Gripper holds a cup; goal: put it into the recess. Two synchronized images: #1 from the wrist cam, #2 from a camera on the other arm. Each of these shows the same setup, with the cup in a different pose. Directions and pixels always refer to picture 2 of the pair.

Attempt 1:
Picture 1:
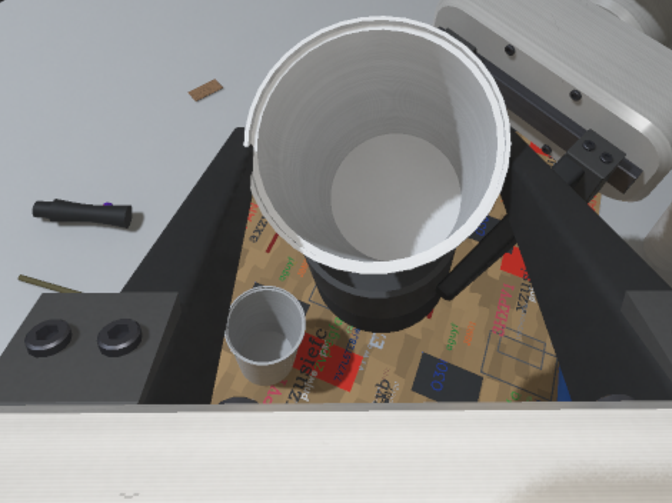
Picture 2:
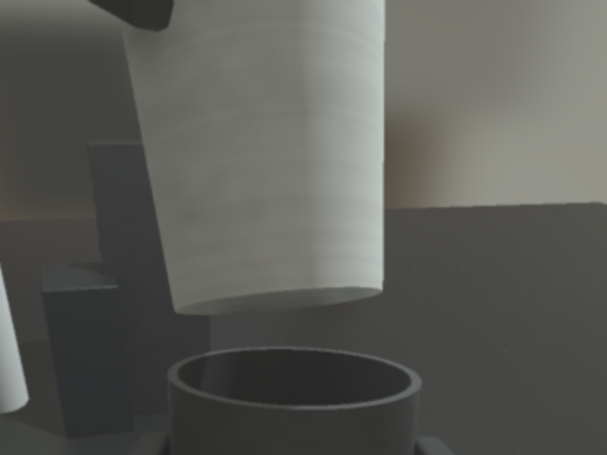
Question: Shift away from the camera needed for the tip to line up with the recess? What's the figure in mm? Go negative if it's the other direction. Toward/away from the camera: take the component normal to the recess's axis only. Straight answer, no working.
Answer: 4
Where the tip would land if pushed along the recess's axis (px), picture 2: (276, 376)

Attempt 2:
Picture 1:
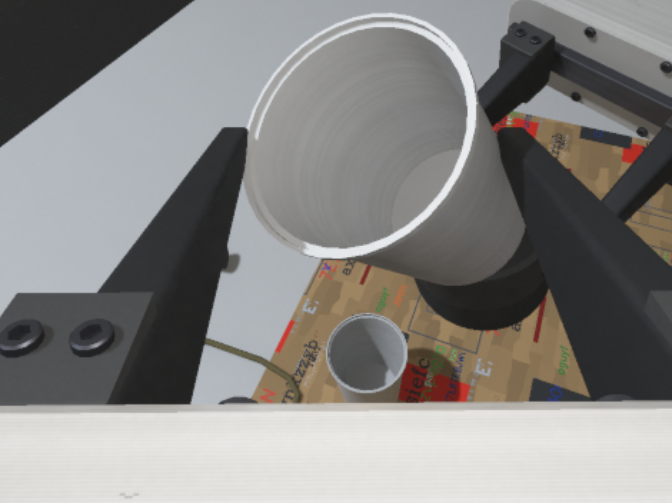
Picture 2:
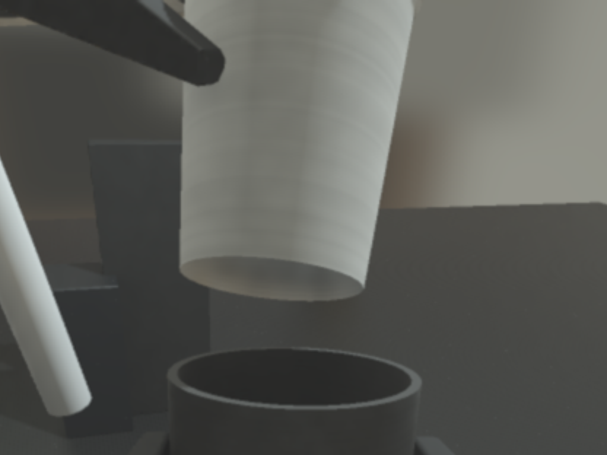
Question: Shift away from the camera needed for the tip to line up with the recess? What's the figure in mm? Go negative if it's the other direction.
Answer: -14
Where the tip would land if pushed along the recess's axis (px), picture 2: (269, 358)

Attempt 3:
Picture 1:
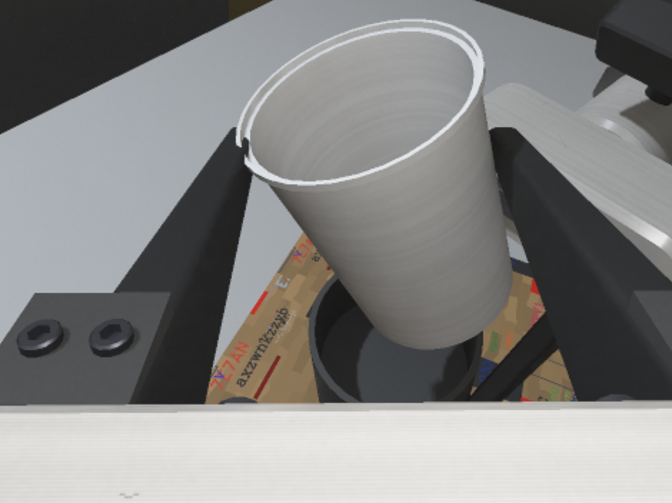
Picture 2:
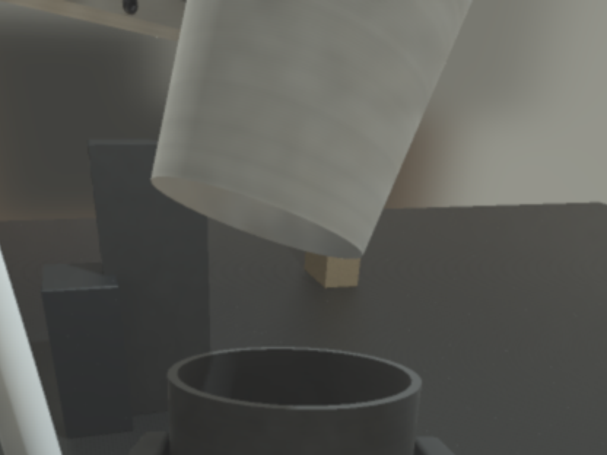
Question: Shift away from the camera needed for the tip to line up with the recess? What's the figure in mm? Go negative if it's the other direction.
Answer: 7
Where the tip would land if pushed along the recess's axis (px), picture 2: (255, 378)

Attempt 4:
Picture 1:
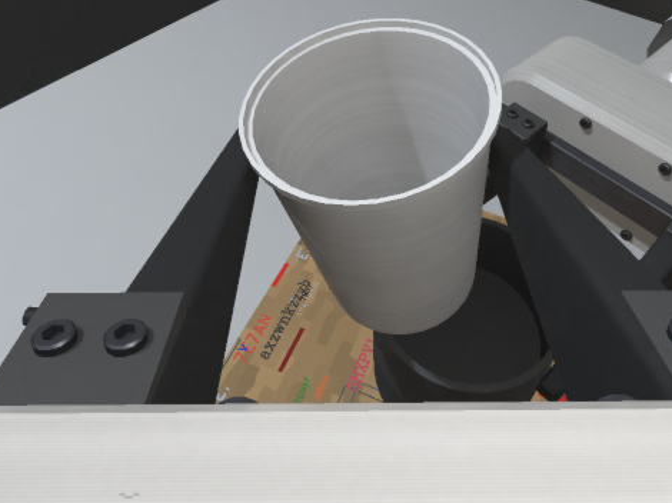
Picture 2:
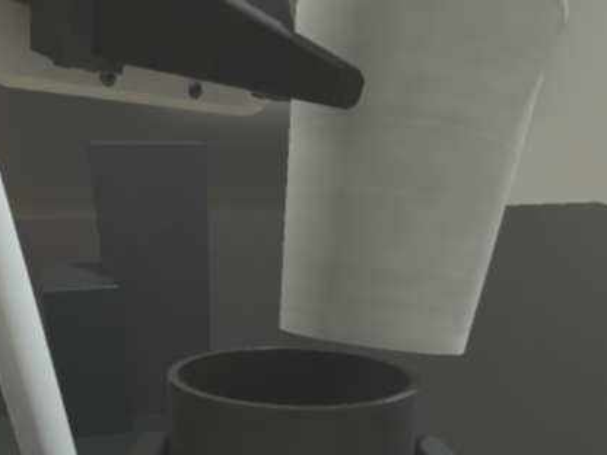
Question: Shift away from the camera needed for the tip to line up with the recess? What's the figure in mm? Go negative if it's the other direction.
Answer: -12
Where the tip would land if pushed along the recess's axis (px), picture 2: (367, 364)

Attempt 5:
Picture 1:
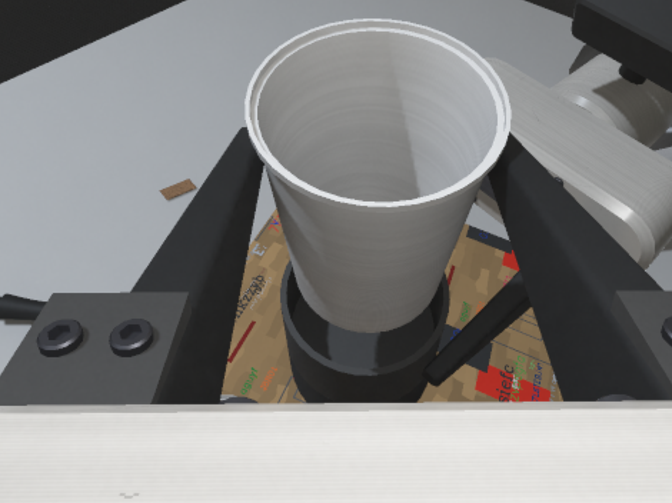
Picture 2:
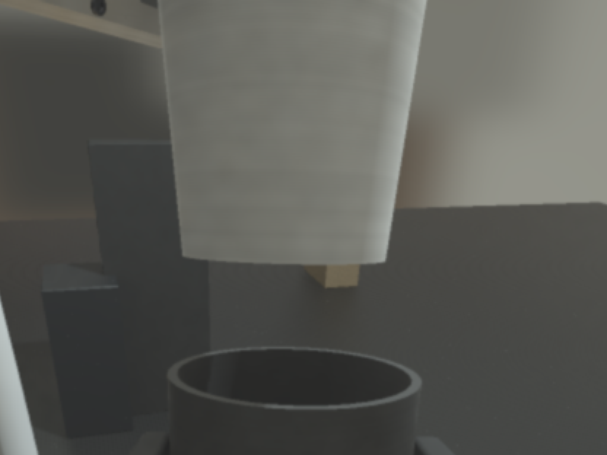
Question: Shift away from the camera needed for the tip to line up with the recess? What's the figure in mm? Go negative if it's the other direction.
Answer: -3
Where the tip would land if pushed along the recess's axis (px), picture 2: (280, 368)
